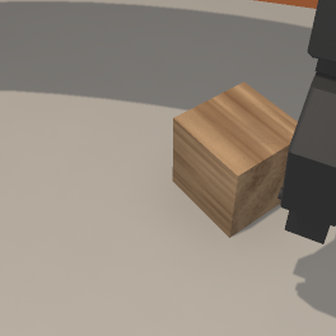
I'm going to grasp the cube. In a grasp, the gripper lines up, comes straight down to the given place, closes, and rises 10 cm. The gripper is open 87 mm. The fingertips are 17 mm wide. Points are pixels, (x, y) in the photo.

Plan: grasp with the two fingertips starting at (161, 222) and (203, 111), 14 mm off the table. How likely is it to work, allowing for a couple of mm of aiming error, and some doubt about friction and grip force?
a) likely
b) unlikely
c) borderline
b
